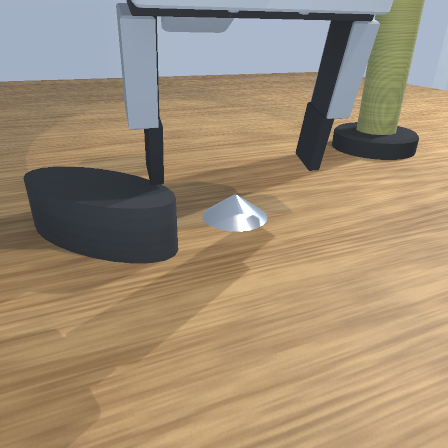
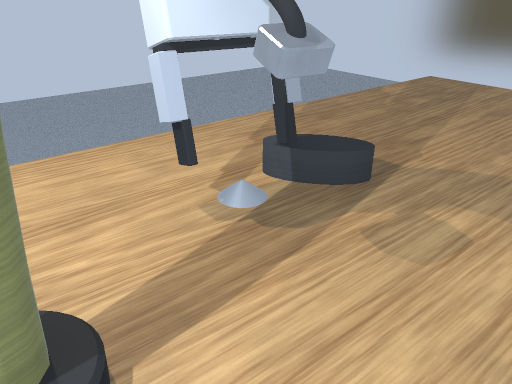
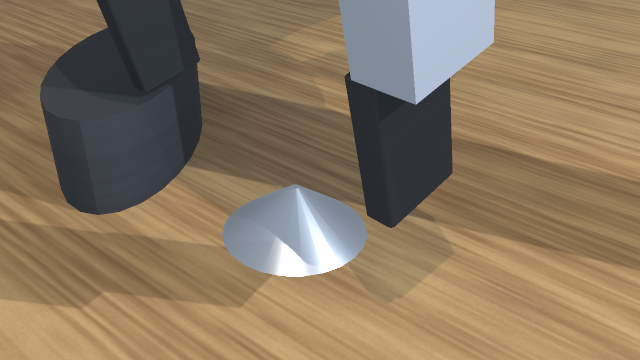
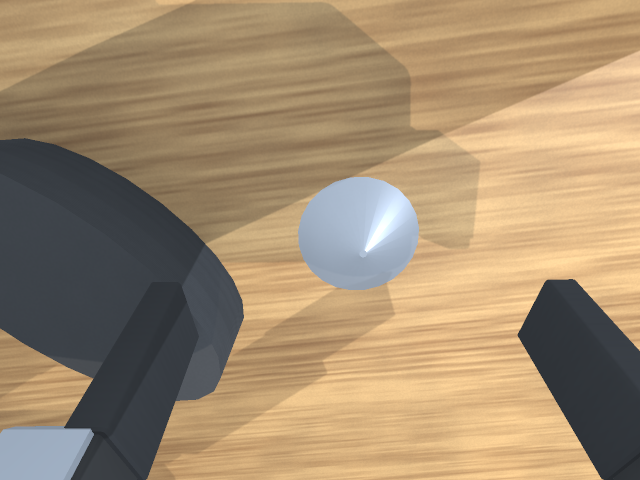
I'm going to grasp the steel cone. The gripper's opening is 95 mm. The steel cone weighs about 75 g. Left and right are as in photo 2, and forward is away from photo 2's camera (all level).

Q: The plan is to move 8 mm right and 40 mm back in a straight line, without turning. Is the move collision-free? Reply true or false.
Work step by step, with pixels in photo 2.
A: Path of the gripper's tip: (241, 152) to (248, 170)
Height above the table: 39 mm to 39 mm
Nothing is in the way.
Answer: true
